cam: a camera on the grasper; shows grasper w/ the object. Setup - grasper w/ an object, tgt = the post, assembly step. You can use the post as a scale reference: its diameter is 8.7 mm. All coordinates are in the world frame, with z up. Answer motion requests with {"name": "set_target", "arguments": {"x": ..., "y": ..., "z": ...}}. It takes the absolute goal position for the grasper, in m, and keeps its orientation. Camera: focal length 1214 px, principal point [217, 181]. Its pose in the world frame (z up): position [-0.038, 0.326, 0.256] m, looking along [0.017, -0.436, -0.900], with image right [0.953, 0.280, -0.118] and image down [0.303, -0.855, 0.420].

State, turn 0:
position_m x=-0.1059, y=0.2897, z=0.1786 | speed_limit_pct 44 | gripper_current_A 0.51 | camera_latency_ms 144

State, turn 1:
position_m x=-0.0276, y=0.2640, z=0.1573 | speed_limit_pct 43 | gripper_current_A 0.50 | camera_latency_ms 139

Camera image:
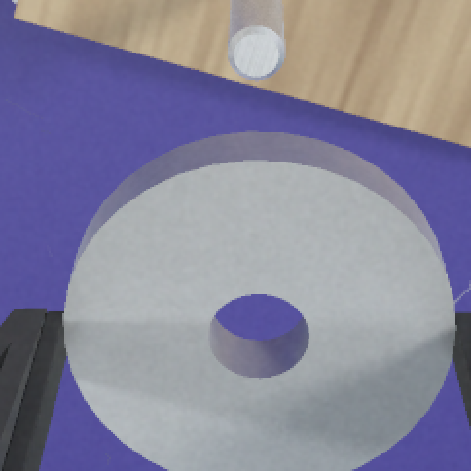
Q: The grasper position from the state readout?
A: x=-0.0276, y=0.2640, z=0.1573

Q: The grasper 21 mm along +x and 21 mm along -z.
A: {"name": "set_target", "arguments": {"x": -0.0066, "y": 0.2640, "z": 0.1363}}
